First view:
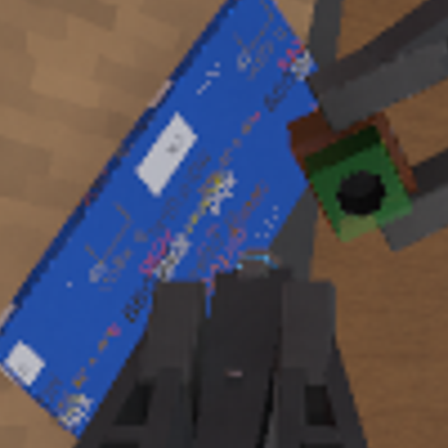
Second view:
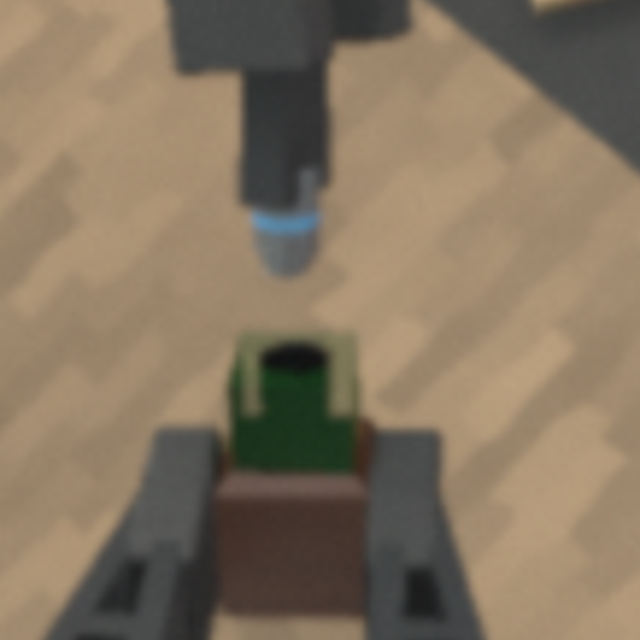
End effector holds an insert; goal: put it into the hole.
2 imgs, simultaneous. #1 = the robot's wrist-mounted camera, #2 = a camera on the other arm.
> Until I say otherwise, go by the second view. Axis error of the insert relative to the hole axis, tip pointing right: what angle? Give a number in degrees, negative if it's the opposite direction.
-1.2
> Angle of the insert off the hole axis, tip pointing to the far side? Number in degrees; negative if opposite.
-5.0
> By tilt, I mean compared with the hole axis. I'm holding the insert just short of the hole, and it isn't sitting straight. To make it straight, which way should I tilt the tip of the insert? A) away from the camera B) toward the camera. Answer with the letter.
A
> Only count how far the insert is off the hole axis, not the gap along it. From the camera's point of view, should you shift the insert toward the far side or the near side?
The near side
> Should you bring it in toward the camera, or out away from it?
In toward the camera
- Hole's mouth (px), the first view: (361, 194)
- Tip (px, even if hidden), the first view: (259, 261)
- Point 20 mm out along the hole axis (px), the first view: (375, 251)
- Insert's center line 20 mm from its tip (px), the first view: (248, 329)
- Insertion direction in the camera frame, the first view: [-0.08, -0.46, 0.89]
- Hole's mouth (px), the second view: (294, 357)
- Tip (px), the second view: (286, 271)
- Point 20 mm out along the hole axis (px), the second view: (289, 140)
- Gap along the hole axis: 0.11 cm
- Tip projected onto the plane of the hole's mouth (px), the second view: (286, 282)
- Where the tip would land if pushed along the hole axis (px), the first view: (259, 258)
